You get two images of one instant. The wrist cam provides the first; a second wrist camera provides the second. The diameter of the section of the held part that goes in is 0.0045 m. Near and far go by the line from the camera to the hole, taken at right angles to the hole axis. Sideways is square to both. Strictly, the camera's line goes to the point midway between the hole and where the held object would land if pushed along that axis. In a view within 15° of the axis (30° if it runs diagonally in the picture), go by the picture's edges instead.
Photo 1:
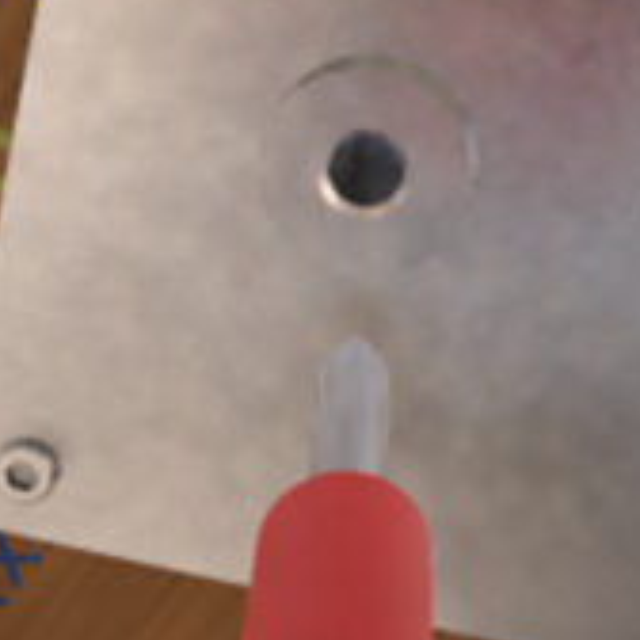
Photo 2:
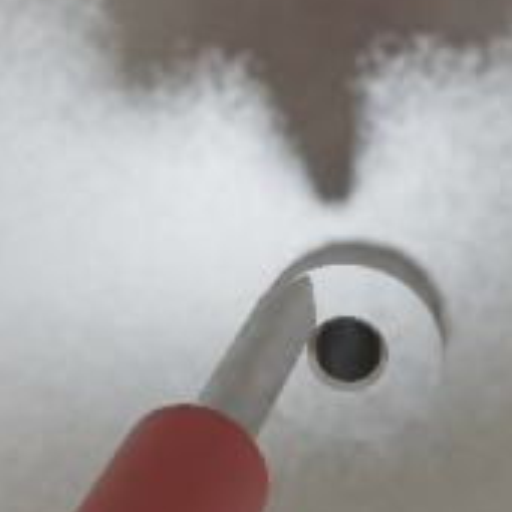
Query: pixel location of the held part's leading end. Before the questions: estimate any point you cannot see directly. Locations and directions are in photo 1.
(356, 339)
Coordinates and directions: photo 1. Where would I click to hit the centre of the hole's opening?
(364, 173)
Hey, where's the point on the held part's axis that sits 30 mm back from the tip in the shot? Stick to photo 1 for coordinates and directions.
(343, 545)
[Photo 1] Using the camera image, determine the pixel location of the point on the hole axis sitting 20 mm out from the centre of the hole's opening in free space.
(312, 269)
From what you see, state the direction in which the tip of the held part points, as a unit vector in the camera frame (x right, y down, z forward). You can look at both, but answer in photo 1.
[-0.14, -0.23, 0.96]
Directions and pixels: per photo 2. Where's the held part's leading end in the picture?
(307, 278)
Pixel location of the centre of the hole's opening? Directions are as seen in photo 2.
(347, 354)
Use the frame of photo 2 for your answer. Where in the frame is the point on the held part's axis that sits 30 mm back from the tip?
(196, 470)
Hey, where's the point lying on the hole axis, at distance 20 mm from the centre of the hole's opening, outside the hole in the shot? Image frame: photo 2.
(327, 472)
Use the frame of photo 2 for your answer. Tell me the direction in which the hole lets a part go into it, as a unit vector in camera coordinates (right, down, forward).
[0.11, -0.23, 0.97]
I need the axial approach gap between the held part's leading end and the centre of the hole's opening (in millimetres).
7.1 mm
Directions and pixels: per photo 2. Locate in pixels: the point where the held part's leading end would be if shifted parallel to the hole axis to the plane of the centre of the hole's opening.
(315, 244)
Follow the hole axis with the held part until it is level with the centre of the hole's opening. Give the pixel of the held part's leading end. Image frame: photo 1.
(372, 302)
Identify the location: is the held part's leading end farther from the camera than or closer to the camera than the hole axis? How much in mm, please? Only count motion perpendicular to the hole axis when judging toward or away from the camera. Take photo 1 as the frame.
Farther, 8.4 mm
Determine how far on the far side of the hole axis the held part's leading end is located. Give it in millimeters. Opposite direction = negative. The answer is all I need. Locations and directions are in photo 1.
8.4
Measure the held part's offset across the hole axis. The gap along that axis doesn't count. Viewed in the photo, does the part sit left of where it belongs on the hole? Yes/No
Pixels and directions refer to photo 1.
No
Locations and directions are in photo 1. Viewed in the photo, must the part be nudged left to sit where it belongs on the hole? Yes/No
Yes
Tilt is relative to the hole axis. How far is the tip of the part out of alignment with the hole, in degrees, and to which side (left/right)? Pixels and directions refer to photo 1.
7 degrees, left
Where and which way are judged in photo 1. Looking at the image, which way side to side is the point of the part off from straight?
Left
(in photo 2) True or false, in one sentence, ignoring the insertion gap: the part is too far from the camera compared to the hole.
False, it is not too far from the camera.
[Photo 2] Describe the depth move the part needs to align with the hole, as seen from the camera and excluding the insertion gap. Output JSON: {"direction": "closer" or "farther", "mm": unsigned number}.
{"direction": "farther", "mm": 8.5}
